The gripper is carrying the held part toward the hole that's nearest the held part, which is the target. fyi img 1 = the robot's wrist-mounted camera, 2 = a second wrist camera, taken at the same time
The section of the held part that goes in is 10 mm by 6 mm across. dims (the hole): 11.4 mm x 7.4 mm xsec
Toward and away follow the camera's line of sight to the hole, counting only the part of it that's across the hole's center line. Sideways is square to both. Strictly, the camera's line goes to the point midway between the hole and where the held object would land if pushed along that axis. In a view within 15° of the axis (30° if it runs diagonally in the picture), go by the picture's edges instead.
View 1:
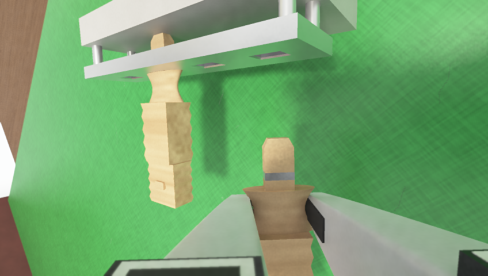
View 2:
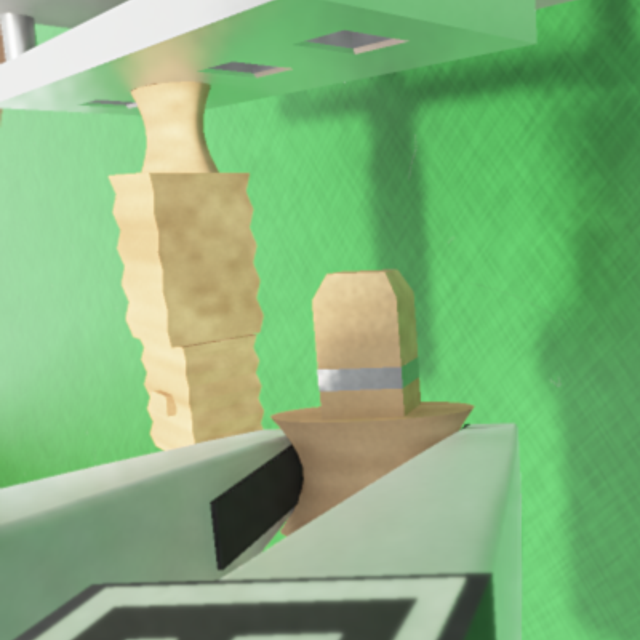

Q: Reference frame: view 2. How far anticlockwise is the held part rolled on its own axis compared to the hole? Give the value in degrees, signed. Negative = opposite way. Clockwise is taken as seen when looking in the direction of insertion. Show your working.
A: Across its tip, its midline runs from (334, 272) to (391, 270)
Matched to the hole, that would run from (348, 271) to (378, 272)
So it's rolled about 37° clockwise
Answer: -37
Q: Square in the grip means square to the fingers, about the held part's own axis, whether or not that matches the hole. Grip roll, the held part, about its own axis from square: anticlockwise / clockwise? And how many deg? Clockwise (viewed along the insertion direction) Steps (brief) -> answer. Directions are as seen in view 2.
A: Across its tip, its midline runs from (334, 272) to (391, 270)
Square in the fingers, that would run from (334, 272) to (391, 270)
So it's rolled about 0°
Answer: 0°
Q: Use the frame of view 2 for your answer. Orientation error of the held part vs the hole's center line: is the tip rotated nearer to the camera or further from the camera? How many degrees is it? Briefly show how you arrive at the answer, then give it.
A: If it were straight, the held part would be seen about 96° from end-on
It's seen about 94° from end-on
Its tail end leans 96 - 94 = 2° nearer to the camera, so its tip points further from the camera
Answer: 2° further
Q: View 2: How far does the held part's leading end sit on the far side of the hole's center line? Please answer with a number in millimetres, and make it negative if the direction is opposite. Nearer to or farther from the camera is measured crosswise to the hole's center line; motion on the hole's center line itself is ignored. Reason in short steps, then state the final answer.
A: View 2: tip at (363, 271), hole at (350, 43)
View 1: tip at (277, 137), hole at (269, 55)
Let g be the gap along the axis, d the offset away from view 2's camera, and s the offset to the right in view 2
s ≈ -0.5 mm
In view 2 it looks 26.9 mm out along the axis: 0.98 g + 0.19 d = 26.9
In view 1 it looks 2.5 mm across the axis (right is positive): -0.51 d + 0.86 s = 2.5
Solving: g = 28.6 mm, d = -5.7 mm
Answer: -5.7
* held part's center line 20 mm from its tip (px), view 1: (278, 194)
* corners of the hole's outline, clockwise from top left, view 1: (250, 56), (279, 51), (289, 55), (261, 59)
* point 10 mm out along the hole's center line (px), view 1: (269, 84)
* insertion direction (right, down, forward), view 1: [-0.02, -0.99, -0.13]
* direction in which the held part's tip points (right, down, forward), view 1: [-0.03, -1.00, -0.09]
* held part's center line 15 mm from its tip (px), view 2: (371, 390)
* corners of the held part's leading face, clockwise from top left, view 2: (326, 274), (342, 271), (397, 269), (384, 272)
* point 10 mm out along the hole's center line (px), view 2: (356, 123)
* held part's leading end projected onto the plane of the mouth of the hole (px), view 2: (344, 33)
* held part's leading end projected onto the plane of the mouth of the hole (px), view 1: (277, 52)
